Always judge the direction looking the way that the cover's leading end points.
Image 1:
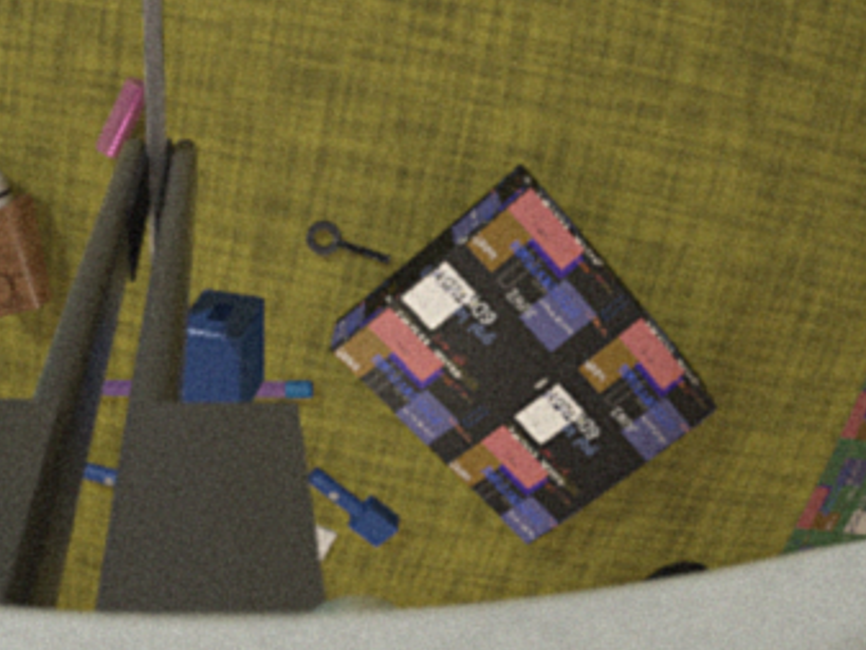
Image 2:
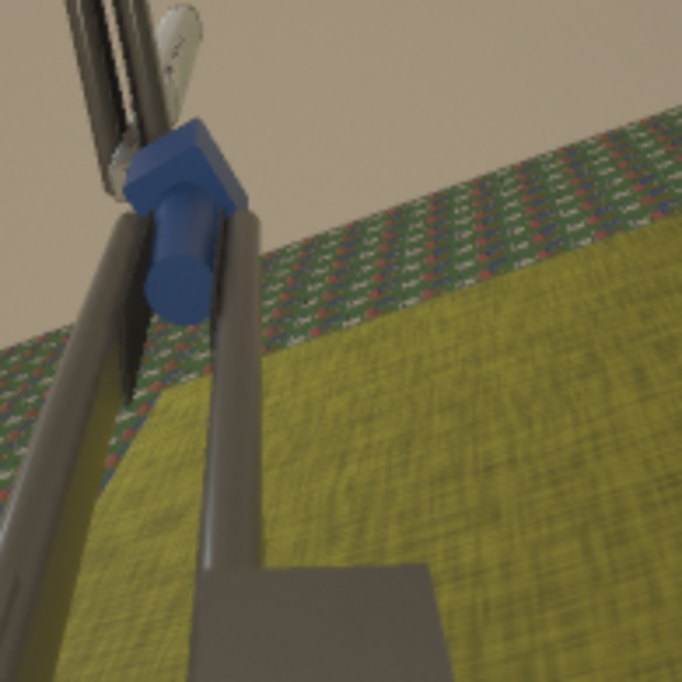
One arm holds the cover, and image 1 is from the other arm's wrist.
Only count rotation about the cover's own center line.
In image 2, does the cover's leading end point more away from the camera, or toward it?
Away
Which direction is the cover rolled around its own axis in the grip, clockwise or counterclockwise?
Counterclockwise
